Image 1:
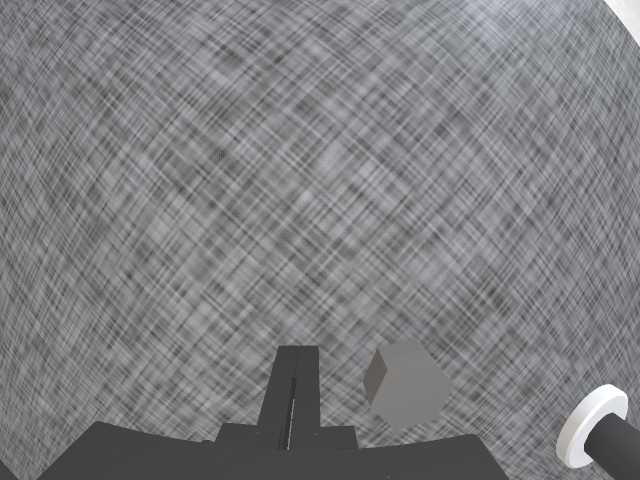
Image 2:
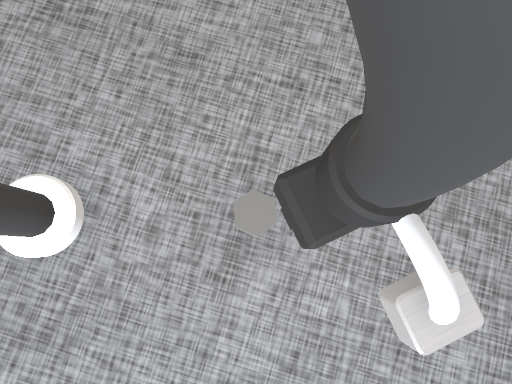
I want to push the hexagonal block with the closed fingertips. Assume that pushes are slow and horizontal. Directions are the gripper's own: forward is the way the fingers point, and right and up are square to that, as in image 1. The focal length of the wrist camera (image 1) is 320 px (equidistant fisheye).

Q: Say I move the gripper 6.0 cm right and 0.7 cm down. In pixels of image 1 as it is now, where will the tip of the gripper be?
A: (403, 362)

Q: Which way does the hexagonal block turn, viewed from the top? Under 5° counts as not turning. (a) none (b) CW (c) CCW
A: b
